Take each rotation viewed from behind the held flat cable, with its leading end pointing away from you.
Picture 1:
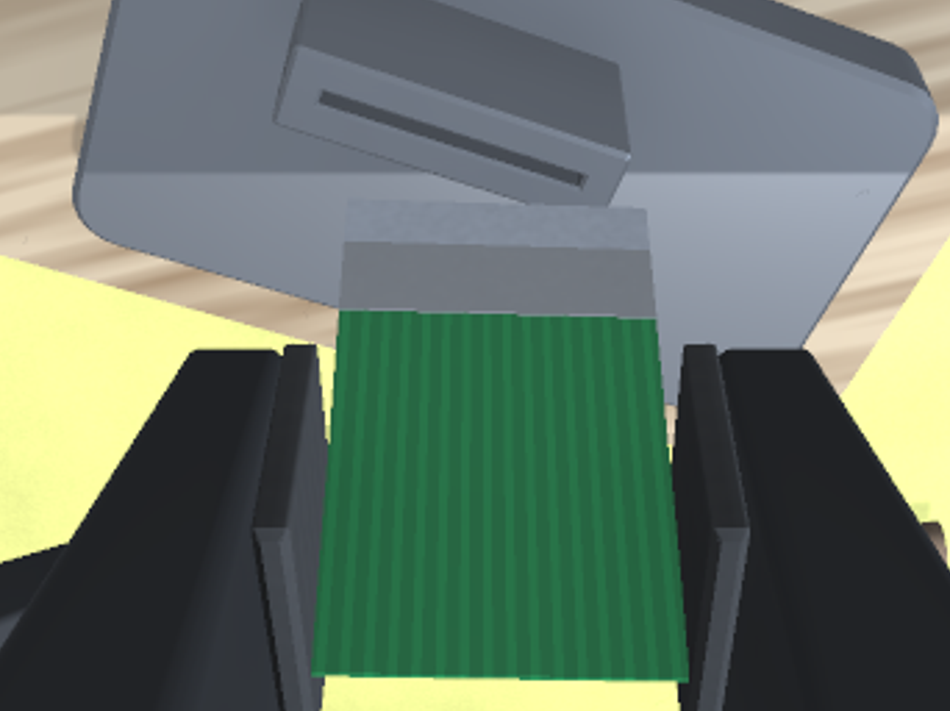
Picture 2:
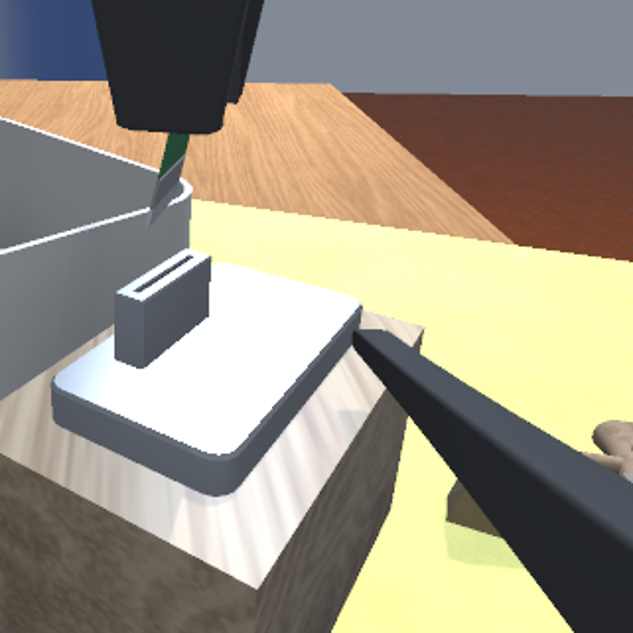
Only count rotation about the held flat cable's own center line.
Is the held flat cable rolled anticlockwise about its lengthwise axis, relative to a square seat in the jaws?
No
